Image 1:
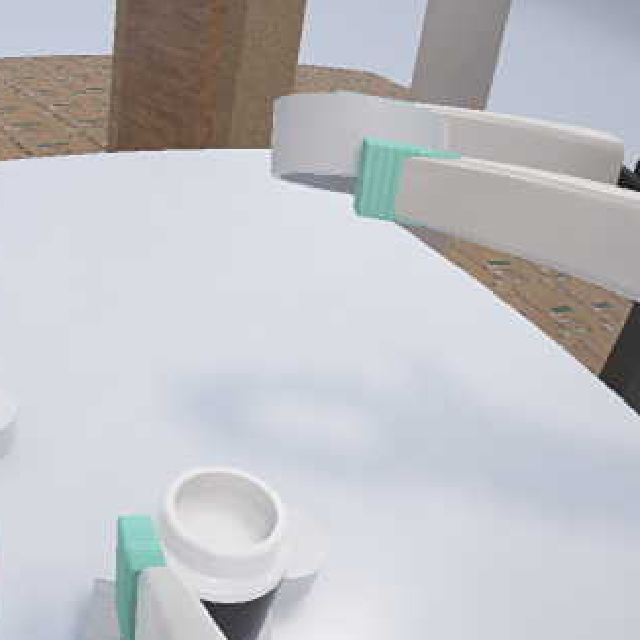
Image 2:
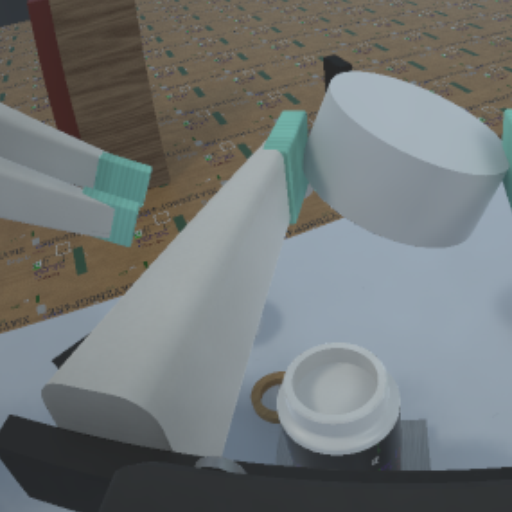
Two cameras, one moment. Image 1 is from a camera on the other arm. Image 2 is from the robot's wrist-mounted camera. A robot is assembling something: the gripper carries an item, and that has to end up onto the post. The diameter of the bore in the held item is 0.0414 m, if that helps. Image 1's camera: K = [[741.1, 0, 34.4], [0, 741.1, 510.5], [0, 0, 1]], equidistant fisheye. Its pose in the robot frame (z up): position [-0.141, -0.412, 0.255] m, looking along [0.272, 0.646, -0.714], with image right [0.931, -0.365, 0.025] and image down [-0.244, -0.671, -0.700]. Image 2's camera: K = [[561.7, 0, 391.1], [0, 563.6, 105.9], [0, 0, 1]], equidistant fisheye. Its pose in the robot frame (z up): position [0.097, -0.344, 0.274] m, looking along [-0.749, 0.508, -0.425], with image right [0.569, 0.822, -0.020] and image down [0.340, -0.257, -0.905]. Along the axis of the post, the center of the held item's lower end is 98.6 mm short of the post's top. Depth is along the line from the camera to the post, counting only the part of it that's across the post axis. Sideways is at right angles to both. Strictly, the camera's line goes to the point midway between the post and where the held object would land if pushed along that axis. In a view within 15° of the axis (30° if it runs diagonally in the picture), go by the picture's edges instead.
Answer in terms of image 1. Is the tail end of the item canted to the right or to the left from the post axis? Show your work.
Bottom at [357, 186]
10 mm back along its center line: [359, 149]
If it were straight, that would be at [365, 151]
The difference has a component of 5.6 px to the left
At about 3.9 px/mm, that's 5.6 / 3.9 = 1.4 mm
Its tail end leans asin(1.4 / 10) = 8° that way, so its bottom points to the right
Final answer: Left
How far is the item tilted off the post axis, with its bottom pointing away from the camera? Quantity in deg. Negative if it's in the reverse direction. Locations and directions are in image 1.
-23
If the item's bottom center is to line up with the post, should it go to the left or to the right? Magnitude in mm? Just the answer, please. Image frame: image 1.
Left, 11.9 mm
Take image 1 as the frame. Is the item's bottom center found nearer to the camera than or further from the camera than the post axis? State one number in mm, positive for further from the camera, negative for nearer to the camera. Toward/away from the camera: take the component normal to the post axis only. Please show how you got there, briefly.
Image 1: bottom at [357, 186], post at [226, 507]
Image 2: bottom at [389, 187], post at [335, 379]
Let g be the gap along the axis, d the offset away from image 1's camera, and s the offset to the right in image 1
s ≈ 11.9 mm
In image 1 it looks 89.3 mm out along the axis: 0.73 g + 0.68 d - 0.02 s = 89.3
In image 2 it looks 19.4 mm across the axis (right is positive): 0.93 d - 0.36 s = 19.4
Solving: g = 98.9 mm, d = 25.5 mm
Final answer: 25.5
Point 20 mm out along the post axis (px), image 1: [240, 458]
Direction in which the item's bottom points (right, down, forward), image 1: [-0.05, 0.93, 0.36]
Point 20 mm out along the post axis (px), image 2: [330, 346]
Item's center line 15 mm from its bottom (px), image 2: [414, 135]
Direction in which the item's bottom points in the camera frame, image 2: [-0.39, 0.86, 0.33]
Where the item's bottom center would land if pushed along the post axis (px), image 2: [396, 415]
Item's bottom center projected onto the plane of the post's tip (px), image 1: [277, 468]
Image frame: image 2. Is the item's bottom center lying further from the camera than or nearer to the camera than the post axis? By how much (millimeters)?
Nearer, 18.7 mm
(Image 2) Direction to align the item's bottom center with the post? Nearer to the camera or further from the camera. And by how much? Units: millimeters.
Further, 18.7 mm
